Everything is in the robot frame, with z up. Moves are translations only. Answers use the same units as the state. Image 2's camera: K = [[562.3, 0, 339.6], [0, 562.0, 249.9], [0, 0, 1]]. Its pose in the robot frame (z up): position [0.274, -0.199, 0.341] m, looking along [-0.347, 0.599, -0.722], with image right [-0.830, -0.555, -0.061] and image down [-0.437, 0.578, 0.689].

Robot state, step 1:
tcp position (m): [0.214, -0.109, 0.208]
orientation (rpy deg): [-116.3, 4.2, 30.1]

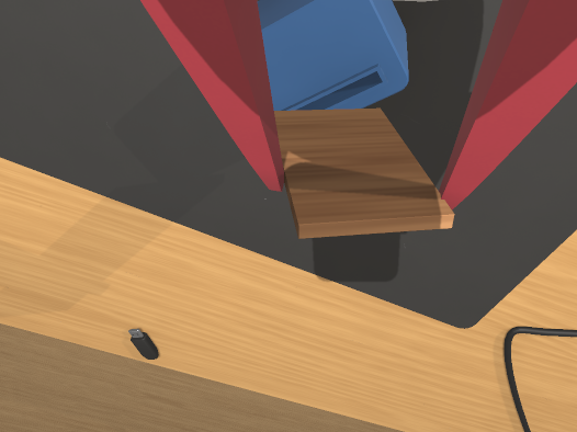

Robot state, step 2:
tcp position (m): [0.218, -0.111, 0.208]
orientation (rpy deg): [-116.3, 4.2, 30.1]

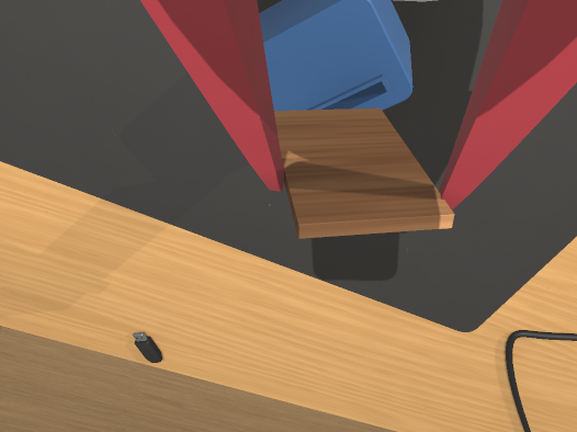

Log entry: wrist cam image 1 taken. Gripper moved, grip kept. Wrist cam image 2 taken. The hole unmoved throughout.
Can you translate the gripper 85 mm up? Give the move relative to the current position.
[0.000, 0.000, 0.085]

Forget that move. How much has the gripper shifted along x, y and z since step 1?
[0.004, -0.002, 0.000]
